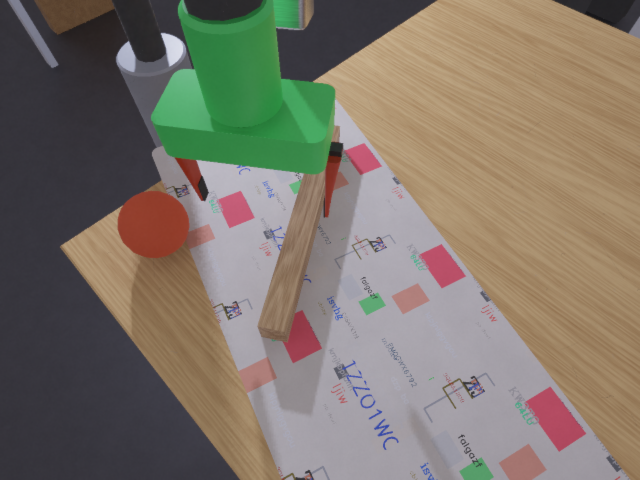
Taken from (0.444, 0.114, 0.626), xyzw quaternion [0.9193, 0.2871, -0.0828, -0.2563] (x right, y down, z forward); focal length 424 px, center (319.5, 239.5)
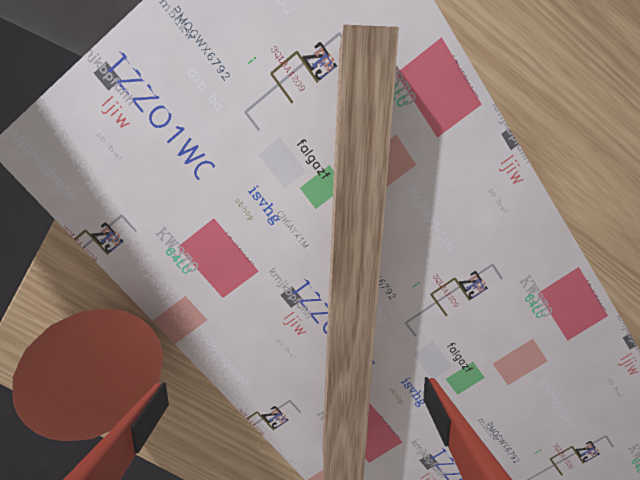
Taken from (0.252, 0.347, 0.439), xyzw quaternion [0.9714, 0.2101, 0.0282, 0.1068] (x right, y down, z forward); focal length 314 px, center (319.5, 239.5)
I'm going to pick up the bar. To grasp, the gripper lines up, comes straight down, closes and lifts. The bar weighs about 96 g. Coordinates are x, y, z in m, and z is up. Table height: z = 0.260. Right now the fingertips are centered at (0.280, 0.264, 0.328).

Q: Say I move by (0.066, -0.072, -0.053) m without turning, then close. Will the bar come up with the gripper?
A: Yes

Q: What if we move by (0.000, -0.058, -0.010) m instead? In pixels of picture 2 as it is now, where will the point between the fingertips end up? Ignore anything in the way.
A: (248, 474)

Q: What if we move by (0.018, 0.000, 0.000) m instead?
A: (335, 406)

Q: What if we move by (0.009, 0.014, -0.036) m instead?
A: (328, 326)
